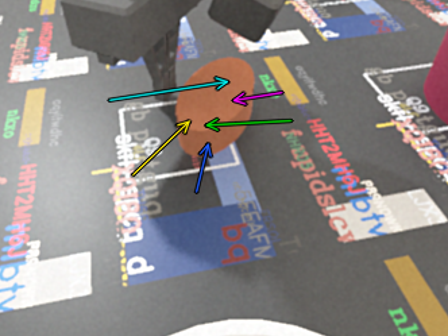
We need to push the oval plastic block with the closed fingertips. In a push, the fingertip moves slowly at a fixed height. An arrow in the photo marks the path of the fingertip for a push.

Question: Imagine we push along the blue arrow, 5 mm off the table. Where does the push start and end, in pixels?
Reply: From (196, 192) to (208, 144)

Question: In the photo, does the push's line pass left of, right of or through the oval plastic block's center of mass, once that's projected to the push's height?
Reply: Through it

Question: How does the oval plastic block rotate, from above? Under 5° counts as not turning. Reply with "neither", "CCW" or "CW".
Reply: neither
